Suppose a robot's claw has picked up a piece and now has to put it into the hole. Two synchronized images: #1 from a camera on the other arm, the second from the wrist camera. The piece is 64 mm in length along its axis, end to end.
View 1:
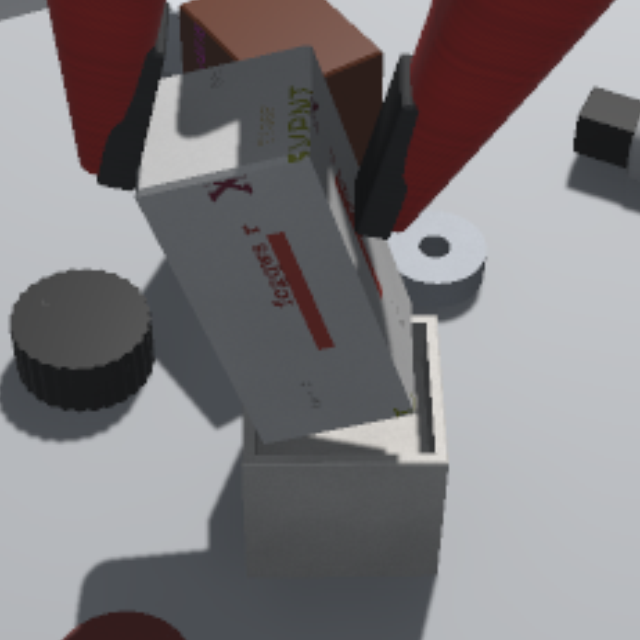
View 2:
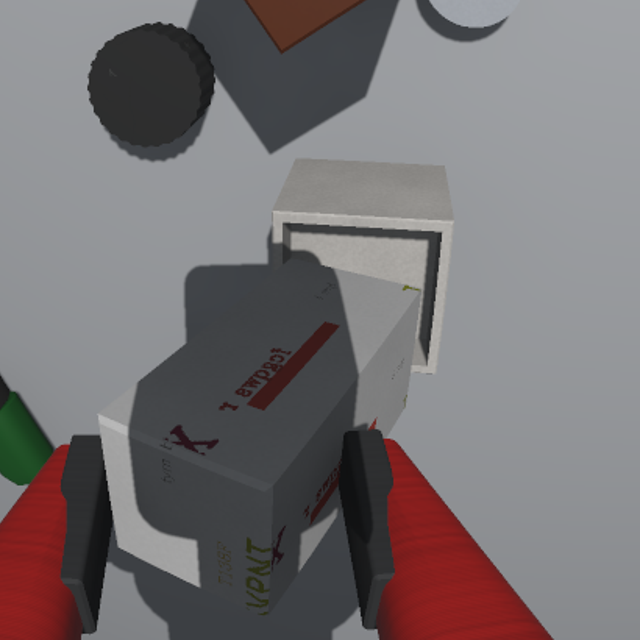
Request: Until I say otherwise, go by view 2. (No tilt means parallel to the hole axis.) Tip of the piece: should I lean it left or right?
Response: Left.
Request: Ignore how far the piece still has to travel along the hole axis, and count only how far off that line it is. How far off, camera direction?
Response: 4 mm too far from the camera.
